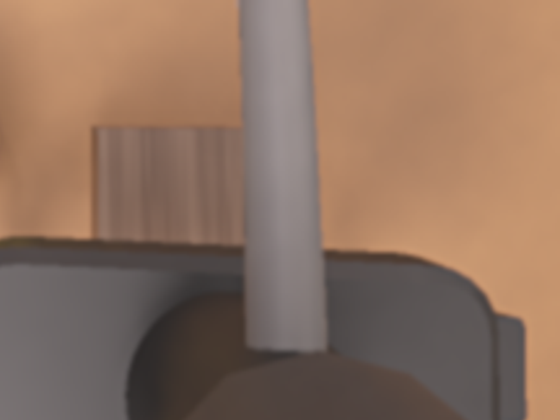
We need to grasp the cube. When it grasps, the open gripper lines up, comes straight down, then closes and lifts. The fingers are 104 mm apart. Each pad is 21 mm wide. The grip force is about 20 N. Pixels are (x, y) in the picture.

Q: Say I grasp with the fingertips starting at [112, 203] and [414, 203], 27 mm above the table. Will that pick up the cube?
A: No.
